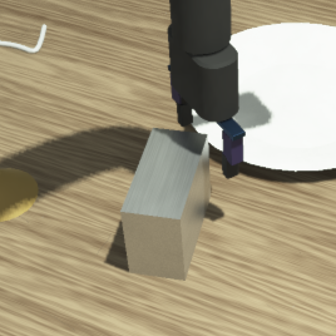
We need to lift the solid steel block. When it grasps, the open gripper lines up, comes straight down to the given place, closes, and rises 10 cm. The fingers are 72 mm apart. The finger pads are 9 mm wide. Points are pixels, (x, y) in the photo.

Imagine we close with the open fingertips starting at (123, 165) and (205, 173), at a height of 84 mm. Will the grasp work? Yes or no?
No
